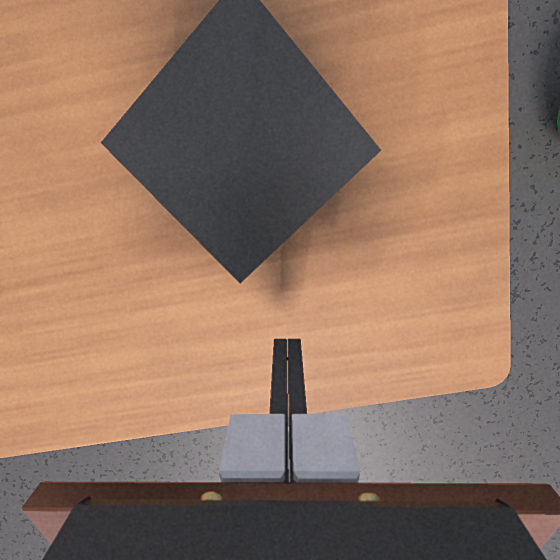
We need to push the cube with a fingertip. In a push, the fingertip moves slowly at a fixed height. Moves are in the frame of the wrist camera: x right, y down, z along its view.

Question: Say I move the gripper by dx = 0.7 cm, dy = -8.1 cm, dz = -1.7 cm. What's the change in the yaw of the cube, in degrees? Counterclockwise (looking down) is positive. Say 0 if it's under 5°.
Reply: 30
